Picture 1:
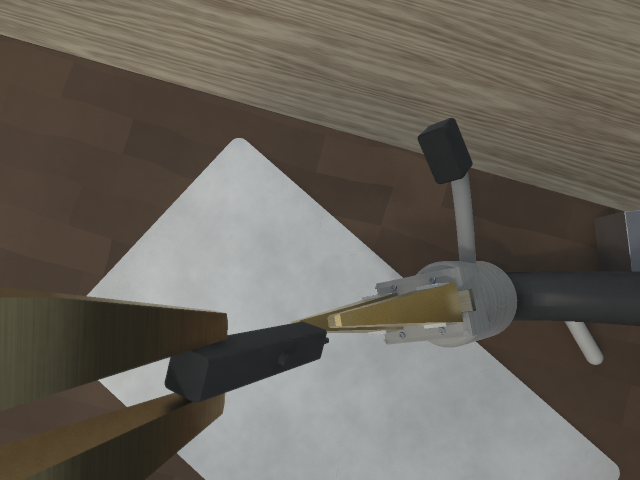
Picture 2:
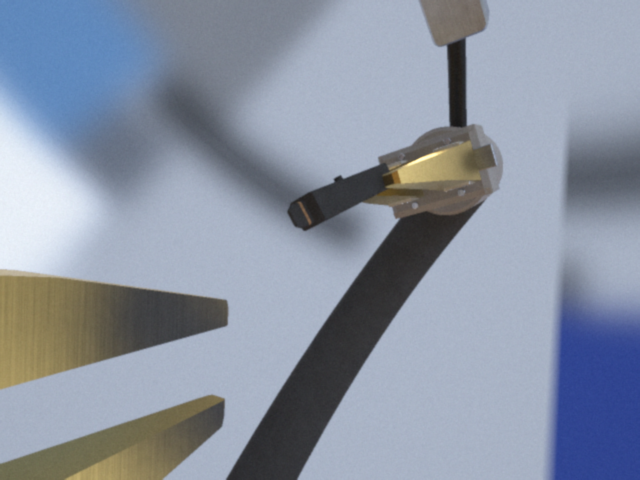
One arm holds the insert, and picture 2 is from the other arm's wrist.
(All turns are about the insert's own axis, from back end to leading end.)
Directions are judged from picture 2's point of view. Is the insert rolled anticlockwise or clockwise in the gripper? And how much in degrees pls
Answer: 10.1 deg anticlockwise
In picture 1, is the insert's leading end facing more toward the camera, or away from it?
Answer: Away
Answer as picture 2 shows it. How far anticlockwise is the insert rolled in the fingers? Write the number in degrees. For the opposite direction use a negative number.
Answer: 10.1
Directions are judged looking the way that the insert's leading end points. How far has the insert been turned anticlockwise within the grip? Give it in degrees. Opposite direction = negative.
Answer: -10.1
